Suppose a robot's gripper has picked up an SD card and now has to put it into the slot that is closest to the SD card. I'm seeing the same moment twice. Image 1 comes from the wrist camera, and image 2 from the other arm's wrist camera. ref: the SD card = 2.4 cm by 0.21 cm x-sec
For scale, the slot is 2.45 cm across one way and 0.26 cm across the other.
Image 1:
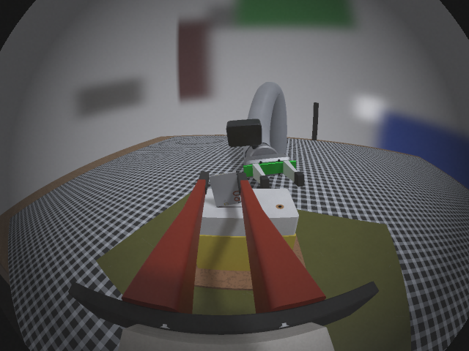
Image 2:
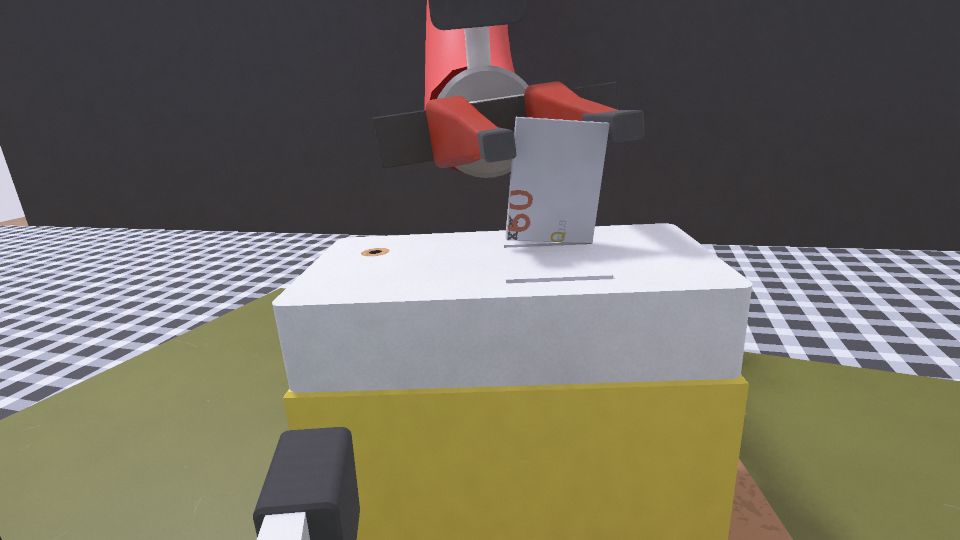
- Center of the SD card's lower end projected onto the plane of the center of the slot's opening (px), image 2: [549, 246]
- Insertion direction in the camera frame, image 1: [0.03, 0.91, 0.41]
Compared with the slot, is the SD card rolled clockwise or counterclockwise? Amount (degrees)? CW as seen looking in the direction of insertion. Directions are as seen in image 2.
Counterclockwise, 7°
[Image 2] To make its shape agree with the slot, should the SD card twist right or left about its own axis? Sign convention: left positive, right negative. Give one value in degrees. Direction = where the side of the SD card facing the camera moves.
+7
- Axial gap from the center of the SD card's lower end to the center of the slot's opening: 1.6 mm
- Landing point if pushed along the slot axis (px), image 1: [228, 205]
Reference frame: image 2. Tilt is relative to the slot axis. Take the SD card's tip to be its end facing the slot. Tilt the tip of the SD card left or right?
Right
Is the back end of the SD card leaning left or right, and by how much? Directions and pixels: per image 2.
Right, 7°
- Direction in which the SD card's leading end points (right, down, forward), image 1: [0.15, 0.90, 0.40]
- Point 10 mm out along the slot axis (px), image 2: [547, 209]
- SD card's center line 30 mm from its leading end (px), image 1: [222, 175]
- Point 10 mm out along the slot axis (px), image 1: [228, 197]
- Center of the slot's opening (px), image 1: [228, 206]
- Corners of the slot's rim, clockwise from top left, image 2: [504, 245], [591, 241], [593, 243], [504, 247]
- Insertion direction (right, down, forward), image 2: [0.05, 0.94, 0.33]
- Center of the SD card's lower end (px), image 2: [549, 241]
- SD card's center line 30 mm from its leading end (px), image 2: [561, 128]
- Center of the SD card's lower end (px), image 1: [228, 204]
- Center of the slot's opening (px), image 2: [548, 244]
